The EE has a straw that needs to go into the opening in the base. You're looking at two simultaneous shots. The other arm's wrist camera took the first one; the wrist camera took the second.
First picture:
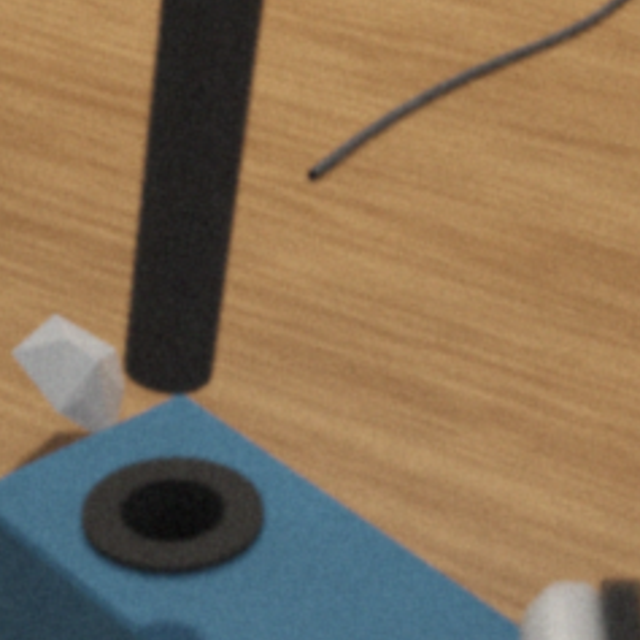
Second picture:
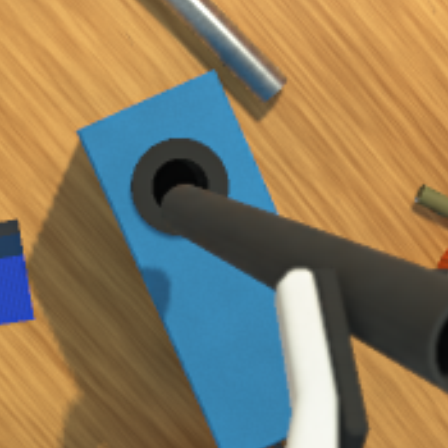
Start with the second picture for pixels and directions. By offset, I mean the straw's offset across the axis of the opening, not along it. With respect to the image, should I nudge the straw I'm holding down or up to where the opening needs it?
up
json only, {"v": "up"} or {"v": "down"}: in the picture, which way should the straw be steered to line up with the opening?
{"v": "up"}
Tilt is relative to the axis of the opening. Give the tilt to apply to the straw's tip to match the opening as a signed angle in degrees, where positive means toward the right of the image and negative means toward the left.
+7.5°
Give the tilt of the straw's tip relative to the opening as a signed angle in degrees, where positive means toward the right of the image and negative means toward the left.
-7.5°
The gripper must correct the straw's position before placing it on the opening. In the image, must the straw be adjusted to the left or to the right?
To the right
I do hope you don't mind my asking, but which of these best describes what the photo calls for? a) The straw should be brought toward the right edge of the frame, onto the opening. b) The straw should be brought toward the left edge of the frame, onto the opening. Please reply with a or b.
a
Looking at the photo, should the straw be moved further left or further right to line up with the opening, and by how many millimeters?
Further right, 0.7 mm
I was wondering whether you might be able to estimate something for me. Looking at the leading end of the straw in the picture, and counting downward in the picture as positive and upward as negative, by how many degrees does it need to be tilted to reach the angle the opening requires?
+3.1°
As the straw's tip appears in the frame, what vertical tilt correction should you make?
Tip tilted down
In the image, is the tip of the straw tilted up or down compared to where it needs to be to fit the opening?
up
